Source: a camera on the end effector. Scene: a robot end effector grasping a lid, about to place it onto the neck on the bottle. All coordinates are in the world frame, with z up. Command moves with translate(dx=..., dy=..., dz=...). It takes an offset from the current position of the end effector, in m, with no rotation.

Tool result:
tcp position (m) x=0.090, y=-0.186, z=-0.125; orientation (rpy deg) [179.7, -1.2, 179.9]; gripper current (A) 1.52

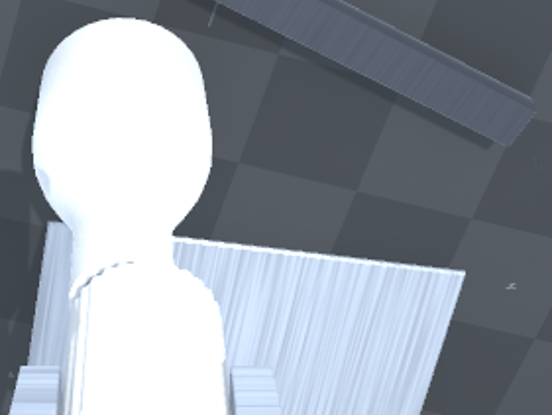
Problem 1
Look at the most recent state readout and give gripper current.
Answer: 1.52 A
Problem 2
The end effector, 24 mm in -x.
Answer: translate(dx=-0.024, dy=0.000, dz=0.000)
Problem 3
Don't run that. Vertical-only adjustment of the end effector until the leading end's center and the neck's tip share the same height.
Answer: translate(dx=0.000, dy=0.000, dz=-0.005)
